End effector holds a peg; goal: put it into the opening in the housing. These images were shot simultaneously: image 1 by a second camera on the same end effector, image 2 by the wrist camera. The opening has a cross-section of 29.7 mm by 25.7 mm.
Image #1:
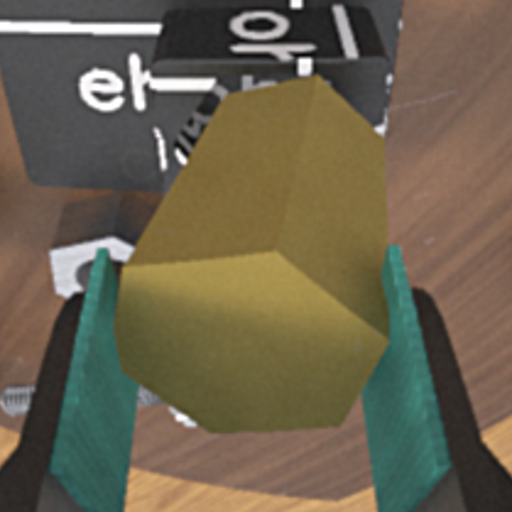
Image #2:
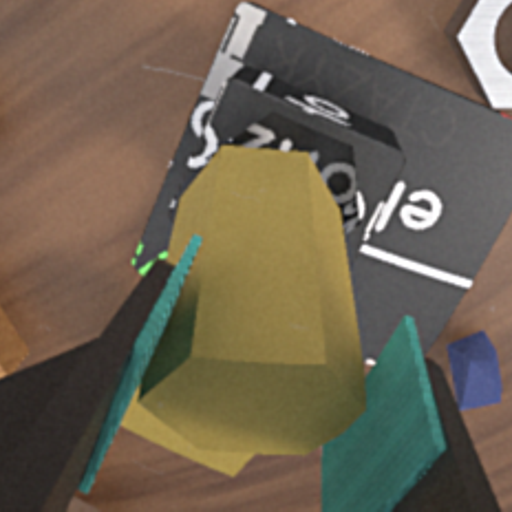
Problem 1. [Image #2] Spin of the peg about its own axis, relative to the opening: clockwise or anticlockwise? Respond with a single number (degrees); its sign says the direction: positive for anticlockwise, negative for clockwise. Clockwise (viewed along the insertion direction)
18

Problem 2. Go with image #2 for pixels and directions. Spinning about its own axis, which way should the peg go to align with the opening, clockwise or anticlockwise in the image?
It should go clockwise.

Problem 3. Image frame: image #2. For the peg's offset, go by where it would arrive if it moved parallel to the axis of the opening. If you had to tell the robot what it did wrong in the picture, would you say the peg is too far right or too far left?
I'd say it's too far left.

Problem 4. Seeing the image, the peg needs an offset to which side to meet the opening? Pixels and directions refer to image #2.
The right

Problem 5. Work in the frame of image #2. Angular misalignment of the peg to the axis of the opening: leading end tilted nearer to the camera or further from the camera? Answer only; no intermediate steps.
nearer

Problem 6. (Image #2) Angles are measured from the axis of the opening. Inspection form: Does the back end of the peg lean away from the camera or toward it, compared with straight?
The back end leans 15° away from the camera.

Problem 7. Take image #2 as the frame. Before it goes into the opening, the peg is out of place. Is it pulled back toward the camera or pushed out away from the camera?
Pushed out

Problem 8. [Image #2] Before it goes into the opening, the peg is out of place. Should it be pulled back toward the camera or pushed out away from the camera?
Pulled back

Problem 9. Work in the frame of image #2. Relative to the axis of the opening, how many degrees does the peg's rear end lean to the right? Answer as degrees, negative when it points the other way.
9

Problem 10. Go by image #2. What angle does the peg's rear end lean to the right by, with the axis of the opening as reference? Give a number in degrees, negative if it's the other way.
9

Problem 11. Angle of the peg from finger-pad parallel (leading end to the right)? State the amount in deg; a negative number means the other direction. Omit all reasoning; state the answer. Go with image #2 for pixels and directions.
-11
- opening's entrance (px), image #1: [270, 144]
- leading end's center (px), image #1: [292, 157]
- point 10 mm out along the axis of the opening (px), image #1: [273, 190]
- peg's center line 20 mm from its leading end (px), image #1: [271, 236]
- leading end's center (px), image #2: [260, 205]
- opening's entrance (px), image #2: [283, 192]
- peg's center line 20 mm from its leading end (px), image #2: [257, 294]
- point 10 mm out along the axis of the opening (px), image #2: [278, 215]
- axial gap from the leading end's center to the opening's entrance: 5 mm
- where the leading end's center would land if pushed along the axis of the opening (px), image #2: [263, 194]
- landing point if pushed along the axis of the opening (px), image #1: [290, 134]

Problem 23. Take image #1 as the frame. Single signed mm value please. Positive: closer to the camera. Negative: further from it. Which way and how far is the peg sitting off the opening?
2
